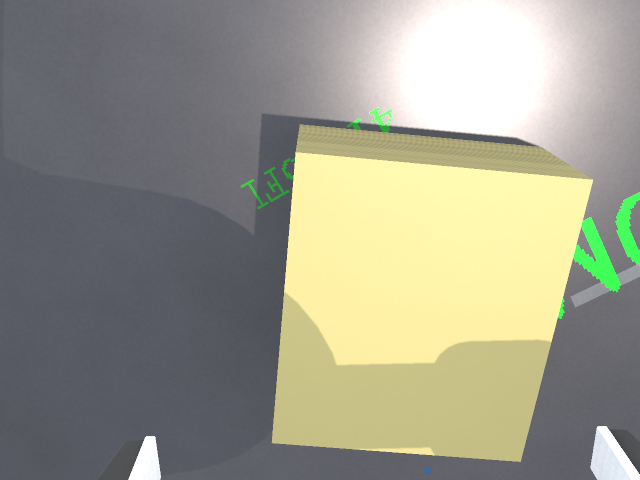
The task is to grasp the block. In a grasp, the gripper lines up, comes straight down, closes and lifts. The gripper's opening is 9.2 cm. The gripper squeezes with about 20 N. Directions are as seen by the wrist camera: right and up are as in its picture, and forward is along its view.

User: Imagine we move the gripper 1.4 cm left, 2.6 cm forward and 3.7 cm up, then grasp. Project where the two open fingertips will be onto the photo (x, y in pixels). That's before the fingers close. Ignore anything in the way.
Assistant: (131, 275) and (492, 267)

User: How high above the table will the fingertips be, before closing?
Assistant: 0.7 cm

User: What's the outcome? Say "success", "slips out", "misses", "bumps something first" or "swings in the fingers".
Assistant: bumps something first
